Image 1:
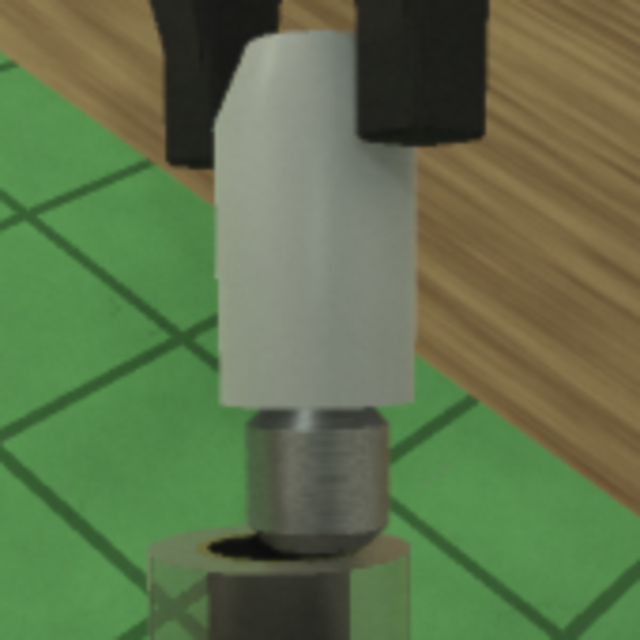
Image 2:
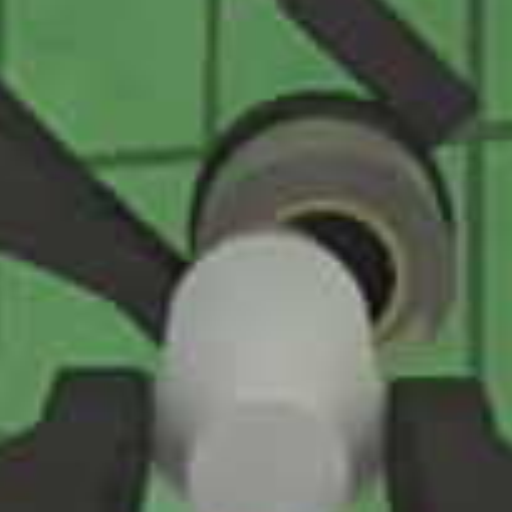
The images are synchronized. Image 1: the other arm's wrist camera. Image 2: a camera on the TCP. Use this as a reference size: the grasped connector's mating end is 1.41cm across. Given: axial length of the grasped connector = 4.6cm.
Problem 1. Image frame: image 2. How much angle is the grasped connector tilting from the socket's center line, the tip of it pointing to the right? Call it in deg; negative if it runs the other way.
0

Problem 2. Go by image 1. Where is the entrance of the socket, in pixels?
(278, 546)

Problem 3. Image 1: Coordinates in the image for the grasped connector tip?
(318, 543)

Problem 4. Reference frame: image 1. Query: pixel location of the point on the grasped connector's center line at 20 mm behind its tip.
(316, 338)

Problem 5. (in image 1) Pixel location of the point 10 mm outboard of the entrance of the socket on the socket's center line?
(277, 449)

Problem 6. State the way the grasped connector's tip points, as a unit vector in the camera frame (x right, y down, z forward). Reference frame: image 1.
[0.02, 0.98, 0.21]

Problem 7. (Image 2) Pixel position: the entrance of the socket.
(324, 278)

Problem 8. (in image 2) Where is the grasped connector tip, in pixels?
(268, 282)

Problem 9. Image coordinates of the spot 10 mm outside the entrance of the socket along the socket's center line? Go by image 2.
(326, 310)

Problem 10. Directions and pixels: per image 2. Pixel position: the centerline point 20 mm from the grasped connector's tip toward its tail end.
(268, 351)

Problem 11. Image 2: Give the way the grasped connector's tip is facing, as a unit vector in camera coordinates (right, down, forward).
[0.01, -0.27, 0.96]

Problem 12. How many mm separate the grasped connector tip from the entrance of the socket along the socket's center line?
1.0 mm

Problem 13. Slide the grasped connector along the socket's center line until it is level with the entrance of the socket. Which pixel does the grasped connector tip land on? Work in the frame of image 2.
(268, 278)

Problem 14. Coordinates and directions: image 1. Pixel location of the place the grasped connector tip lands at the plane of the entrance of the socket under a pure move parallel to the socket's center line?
(318, 554)
